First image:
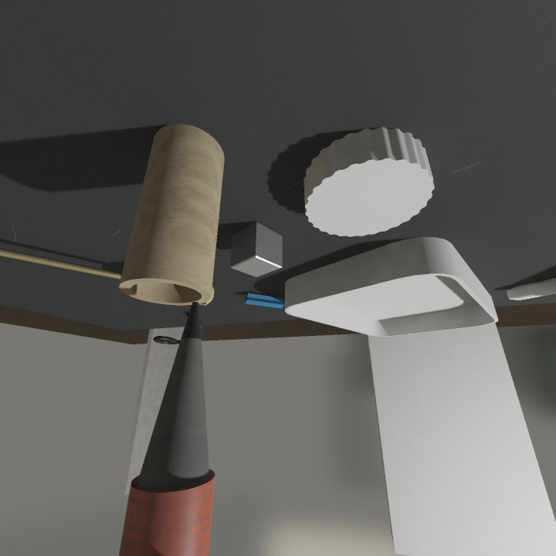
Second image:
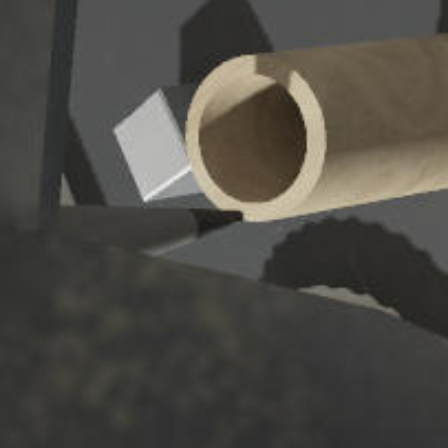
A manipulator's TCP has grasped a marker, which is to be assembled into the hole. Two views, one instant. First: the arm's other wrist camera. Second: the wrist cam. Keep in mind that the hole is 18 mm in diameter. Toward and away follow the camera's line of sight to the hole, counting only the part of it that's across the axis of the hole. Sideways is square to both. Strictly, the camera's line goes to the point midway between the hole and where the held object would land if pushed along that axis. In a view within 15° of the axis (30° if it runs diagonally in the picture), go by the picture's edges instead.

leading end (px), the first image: (195, 302)
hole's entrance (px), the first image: (167, 293)
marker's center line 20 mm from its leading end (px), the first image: (185, 388)
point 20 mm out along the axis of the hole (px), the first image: (155, 371)
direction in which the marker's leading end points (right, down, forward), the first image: [0.00, -0.93, 0.36]
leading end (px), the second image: (239, 215)
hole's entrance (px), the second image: (248, 139)
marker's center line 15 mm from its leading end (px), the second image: (147, 231)
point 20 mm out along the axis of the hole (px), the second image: (127, 157)
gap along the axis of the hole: 4 mm
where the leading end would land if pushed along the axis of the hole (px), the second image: (260, 212)
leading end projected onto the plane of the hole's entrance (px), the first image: (197, 288)
